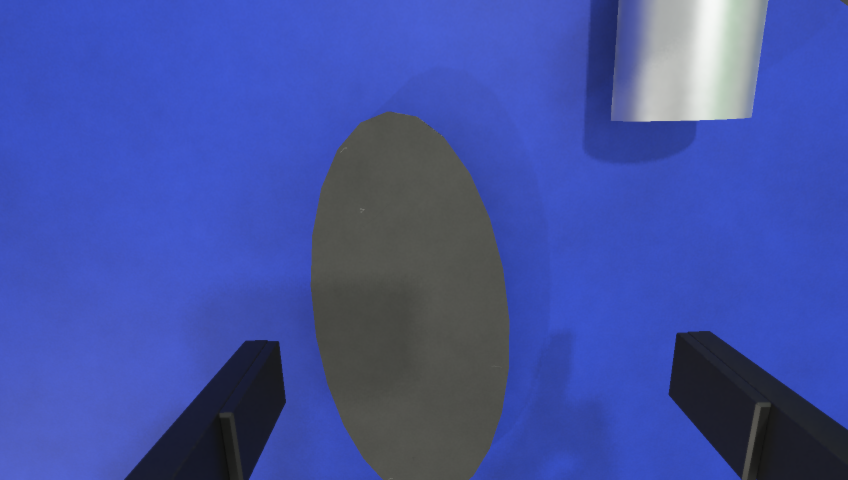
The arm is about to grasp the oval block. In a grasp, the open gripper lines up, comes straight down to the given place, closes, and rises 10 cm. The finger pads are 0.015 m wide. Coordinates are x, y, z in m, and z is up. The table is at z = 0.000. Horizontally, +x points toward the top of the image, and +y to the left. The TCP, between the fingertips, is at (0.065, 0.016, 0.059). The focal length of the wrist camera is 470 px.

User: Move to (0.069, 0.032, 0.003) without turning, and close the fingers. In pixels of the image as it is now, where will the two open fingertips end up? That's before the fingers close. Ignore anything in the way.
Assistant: (283, 271) and (537, 266)

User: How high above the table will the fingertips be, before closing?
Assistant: 0.003 m

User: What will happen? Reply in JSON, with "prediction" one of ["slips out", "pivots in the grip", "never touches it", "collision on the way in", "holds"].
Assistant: {"prediction": "holds"}
